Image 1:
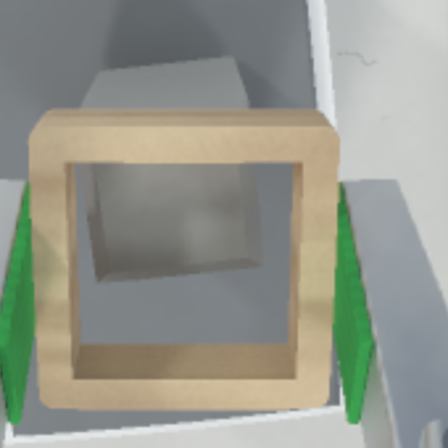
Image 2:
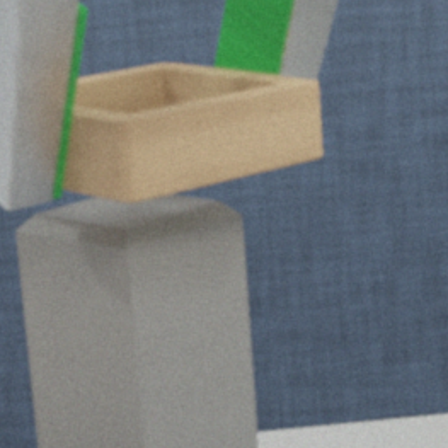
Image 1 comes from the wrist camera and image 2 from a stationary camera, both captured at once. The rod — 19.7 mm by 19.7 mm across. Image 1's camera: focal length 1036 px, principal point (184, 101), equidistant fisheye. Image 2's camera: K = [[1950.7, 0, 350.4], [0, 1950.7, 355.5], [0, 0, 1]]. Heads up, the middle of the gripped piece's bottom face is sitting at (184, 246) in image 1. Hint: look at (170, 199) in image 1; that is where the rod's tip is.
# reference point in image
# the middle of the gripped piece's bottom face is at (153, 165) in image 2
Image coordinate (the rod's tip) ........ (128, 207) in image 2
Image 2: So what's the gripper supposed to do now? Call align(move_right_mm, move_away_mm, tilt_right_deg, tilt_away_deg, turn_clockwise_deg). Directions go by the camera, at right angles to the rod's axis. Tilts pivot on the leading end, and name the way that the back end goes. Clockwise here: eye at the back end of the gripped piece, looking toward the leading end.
align(-3.5, 2.1, 0, 0, -6)
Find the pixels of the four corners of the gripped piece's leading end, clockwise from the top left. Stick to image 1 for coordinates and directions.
(40, 108), (327, 108), (317, 371), (50, 371)
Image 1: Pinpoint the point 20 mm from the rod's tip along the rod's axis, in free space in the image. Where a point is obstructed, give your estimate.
(167, 257)
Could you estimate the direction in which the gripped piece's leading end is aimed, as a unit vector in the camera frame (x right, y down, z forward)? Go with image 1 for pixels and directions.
[0.00, -0.18, 0.98]
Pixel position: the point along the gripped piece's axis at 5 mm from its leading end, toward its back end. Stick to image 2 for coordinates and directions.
(149, 124)
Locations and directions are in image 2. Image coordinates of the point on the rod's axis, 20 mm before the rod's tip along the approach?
(113, 44)
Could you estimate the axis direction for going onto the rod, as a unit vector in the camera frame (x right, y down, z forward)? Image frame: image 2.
[0.05, 0.95, 0.30]
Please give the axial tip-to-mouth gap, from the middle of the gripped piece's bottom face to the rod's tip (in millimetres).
5 mm
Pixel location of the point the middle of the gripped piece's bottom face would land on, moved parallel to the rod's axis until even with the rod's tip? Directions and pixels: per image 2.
(156, 209)
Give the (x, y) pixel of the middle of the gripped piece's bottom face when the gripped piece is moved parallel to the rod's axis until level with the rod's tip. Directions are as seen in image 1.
(184, 231)
